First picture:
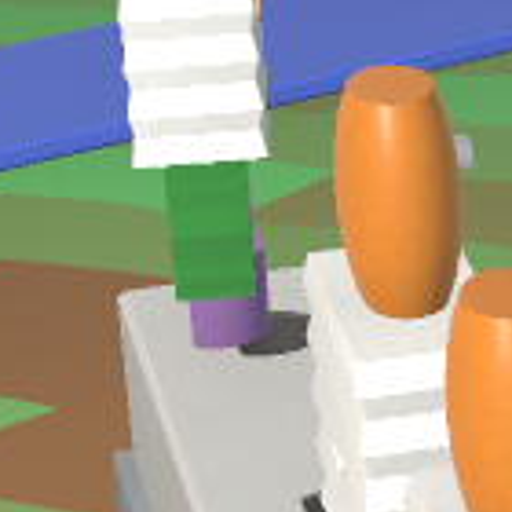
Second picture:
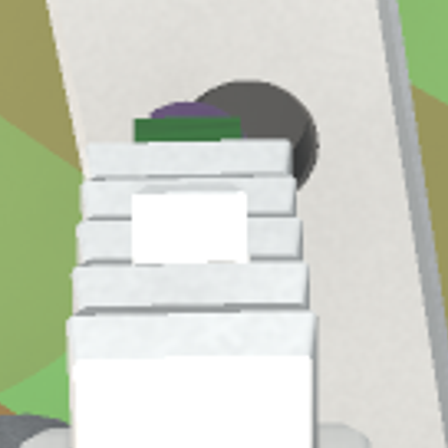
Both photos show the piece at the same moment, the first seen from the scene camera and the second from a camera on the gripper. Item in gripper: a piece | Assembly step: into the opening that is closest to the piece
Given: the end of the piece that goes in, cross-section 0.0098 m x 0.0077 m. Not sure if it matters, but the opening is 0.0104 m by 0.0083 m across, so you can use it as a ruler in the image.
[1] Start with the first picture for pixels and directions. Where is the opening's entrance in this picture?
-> (268, 333)
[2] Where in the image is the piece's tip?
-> (221, 329)
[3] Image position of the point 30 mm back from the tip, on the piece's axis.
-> (194, 45)
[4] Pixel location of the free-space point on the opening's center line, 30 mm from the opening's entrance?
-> (243, 49)
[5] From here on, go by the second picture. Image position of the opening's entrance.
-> (246, 146)
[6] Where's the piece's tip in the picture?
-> (187, 156)
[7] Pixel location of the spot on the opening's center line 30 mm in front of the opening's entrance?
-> (268, 370)
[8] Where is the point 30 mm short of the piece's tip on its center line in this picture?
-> (193, 385)
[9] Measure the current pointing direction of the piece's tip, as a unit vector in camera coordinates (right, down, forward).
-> [-0.01, -0.27, 0.96]
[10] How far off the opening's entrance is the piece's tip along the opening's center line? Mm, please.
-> 0.9 mm
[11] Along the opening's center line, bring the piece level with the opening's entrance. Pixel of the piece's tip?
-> (187, 151)
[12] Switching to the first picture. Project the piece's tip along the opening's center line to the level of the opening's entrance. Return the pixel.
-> (222, 338)
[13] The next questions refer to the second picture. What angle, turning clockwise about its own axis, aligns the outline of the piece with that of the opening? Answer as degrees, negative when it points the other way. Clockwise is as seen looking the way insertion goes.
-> -9
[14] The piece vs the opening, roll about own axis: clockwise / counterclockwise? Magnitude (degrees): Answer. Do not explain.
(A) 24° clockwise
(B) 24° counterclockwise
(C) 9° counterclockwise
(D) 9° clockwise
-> D
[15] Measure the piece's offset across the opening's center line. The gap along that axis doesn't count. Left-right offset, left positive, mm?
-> 4.6 mm
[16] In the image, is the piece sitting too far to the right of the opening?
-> No
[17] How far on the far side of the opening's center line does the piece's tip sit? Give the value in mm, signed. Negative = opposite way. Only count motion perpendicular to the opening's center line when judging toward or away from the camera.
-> 0.1
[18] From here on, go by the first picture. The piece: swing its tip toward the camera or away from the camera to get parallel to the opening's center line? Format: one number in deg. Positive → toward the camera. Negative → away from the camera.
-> 0
